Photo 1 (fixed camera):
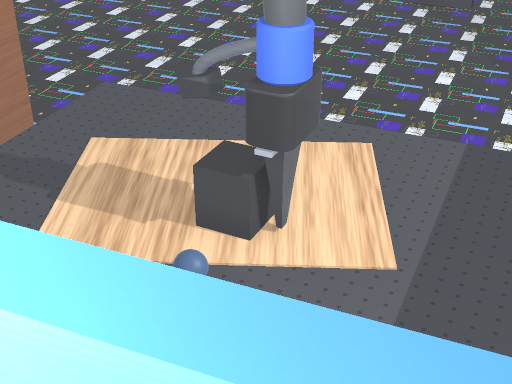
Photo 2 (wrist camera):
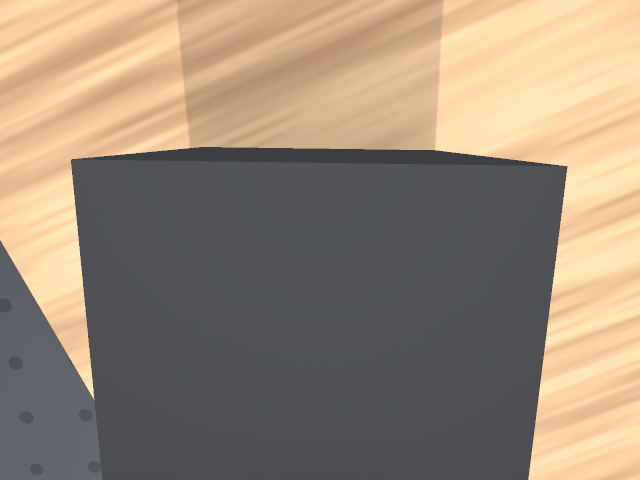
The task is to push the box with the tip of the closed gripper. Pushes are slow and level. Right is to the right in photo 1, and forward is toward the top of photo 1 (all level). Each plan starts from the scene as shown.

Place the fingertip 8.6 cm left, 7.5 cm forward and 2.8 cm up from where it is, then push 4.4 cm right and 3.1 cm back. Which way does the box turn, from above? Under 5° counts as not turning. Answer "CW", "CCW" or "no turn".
CW

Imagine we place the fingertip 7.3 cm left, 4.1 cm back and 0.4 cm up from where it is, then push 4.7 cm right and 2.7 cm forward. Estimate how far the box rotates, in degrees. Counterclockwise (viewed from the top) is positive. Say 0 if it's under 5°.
30

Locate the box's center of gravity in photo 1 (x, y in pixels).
(236, 189)

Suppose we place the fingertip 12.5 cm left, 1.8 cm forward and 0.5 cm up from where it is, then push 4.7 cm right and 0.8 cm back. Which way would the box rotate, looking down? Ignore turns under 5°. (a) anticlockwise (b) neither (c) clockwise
a
